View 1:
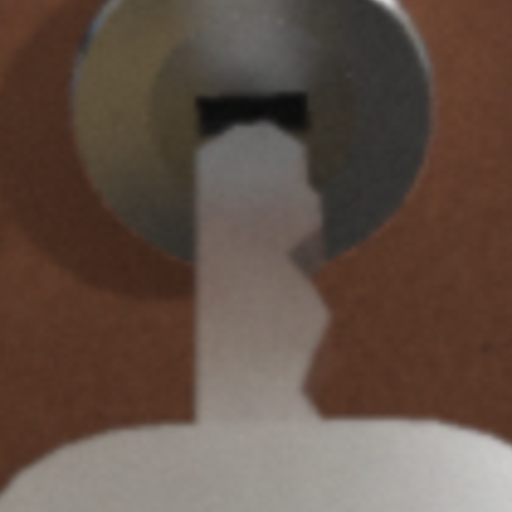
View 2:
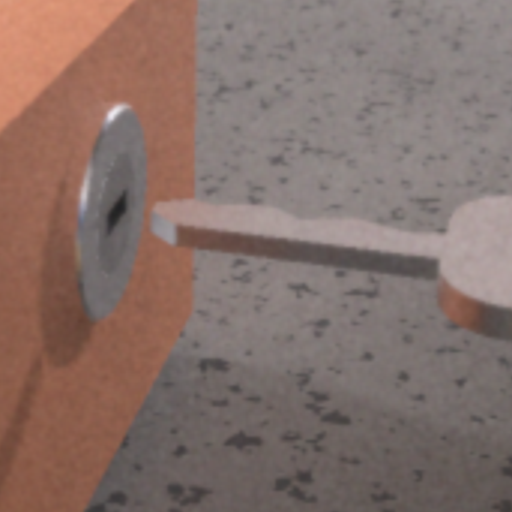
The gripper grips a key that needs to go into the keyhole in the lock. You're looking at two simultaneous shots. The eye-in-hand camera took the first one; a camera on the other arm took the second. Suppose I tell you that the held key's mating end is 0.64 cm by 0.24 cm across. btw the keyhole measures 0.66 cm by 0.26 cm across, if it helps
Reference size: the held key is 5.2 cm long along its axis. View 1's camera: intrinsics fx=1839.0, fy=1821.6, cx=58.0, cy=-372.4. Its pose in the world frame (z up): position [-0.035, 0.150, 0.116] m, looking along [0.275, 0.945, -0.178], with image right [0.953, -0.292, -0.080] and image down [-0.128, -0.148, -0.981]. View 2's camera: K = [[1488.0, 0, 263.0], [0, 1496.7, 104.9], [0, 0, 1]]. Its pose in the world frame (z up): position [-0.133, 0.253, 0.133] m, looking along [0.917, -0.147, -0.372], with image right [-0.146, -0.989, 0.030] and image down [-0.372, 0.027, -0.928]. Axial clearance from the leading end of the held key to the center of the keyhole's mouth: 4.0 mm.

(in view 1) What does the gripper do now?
It's lined up and straight, so push it straight in.
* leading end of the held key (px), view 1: (254, 143)
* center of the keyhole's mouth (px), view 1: (252, 114)
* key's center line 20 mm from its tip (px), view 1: (267, 339)
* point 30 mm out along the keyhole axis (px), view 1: (274, 418)
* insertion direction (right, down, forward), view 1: [0.07, -0.18, 0.98]
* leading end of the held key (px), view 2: (154, 217)
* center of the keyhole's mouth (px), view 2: (116, 213)
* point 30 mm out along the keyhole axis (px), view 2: (412, 251)
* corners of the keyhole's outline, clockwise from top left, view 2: (126, 187), (126, 210), (105, 239), (105, 215)
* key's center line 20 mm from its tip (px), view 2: (351, 242)
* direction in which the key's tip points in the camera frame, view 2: [-0.97, -0.11, 0.20]
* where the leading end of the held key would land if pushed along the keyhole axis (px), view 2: (116, 212)
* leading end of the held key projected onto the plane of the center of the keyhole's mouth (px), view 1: (252, 112)
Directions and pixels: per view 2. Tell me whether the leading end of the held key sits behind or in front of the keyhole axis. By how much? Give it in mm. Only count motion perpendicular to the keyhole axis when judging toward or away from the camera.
0 mm
